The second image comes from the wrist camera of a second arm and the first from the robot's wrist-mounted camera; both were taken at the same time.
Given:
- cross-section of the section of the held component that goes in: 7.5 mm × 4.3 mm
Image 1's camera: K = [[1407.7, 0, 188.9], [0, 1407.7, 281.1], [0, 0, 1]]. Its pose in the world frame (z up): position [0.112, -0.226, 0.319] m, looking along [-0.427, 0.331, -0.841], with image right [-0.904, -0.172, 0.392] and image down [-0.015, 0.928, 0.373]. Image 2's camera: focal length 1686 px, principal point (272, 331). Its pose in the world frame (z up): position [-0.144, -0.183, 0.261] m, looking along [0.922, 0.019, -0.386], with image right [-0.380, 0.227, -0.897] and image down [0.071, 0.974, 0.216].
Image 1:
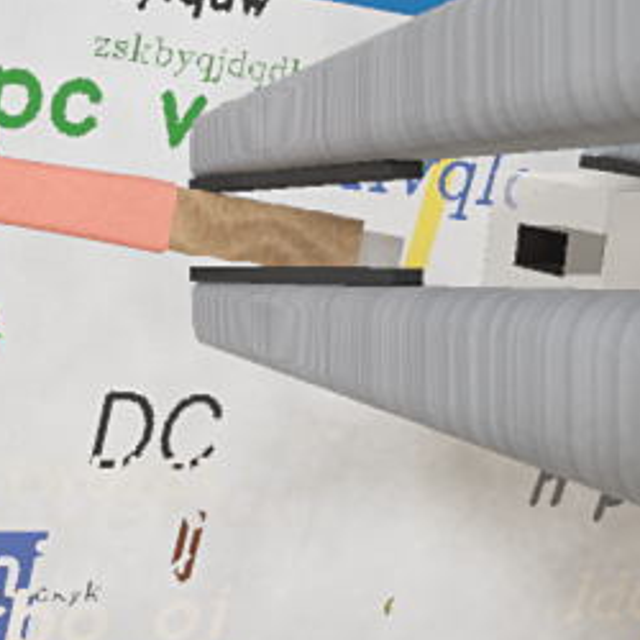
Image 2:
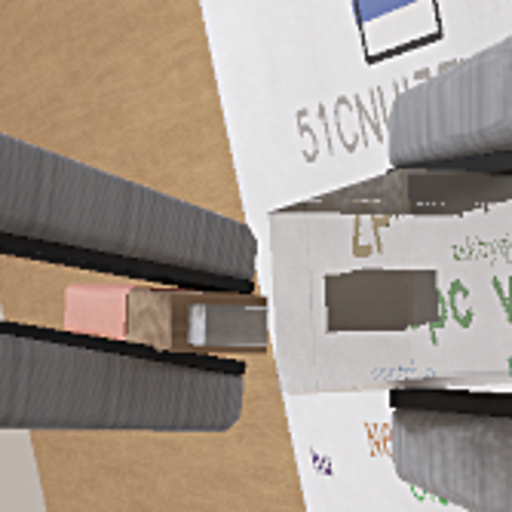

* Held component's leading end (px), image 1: (384, 252)
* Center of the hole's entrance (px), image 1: (540, 249)
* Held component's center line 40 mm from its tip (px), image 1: (42, 195)
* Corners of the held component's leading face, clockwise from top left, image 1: (372, 230), (405, 237), (398, 276), (364, 267)
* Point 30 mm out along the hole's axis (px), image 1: (338, 251)
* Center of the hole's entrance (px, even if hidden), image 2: (365, 302)
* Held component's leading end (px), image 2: (236, 326)
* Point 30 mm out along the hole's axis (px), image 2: (228, 331)
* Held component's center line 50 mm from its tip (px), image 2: (124, 311)
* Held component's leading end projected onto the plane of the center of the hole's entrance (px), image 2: (351, 302)
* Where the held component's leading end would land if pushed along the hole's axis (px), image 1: (549, 251)
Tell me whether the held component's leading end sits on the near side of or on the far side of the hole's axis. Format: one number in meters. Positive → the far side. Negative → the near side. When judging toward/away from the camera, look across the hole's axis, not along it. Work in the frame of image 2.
-0.0015
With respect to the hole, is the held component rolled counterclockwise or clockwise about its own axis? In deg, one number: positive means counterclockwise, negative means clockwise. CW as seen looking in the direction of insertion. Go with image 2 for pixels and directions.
1.8
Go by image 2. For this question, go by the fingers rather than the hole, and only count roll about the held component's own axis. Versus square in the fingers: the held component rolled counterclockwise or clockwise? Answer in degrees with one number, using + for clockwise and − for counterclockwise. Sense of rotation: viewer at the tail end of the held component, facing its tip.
7.3
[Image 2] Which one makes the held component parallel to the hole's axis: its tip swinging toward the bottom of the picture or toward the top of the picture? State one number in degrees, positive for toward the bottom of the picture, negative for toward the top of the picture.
-5.8
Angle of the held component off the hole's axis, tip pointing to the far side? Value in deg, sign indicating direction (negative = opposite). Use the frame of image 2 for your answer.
-9.7
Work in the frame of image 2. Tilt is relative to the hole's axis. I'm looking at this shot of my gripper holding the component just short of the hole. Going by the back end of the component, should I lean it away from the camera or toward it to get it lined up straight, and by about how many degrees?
Toward the camera, 9.7°
